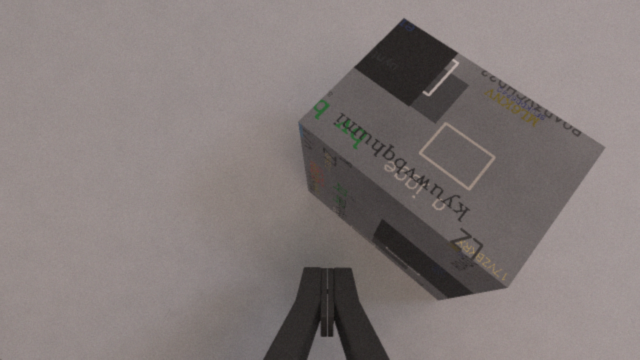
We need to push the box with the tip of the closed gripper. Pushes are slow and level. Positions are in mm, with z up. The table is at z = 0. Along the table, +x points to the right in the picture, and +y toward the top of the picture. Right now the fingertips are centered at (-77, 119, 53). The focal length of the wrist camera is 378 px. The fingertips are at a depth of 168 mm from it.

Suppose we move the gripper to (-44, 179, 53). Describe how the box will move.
It slides, and turns clockwise by about 20° (seen from above).
